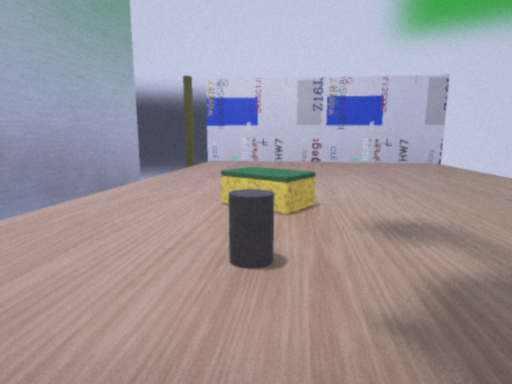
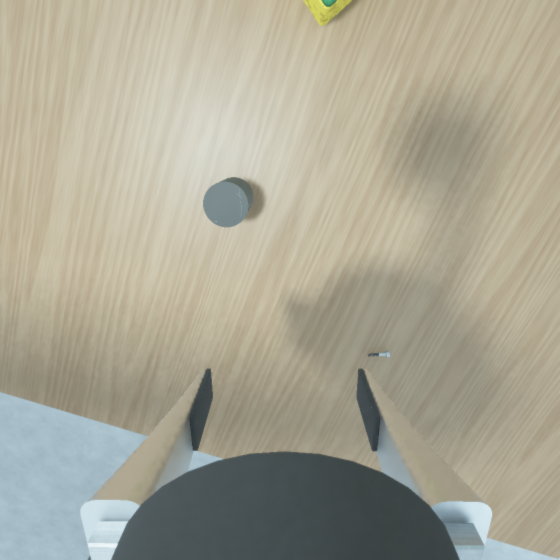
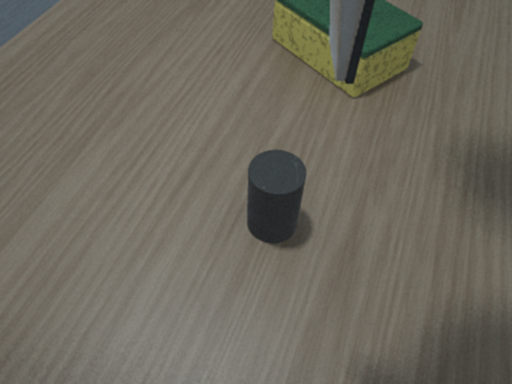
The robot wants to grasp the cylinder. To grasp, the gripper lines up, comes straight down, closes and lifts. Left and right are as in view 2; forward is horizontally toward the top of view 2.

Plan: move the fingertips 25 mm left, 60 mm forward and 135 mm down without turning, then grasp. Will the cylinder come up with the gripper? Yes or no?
Yes

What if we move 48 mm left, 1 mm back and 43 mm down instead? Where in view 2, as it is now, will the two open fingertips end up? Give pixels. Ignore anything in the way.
[136, 336] and [250, 336]

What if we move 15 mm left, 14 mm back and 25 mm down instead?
[192, 376] and [315, 376]

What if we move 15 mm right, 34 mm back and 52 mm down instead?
[258, 380] and [363, 380]

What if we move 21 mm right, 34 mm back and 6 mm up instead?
[263, 458] and [403, 459]

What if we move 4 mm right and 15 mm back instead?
[223, 411] and [363, 412]

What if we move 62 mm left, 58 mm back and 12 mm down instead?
[98, 467] and [218, 468]

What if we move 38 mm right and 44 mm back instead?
[301, 466] and [434, 466]
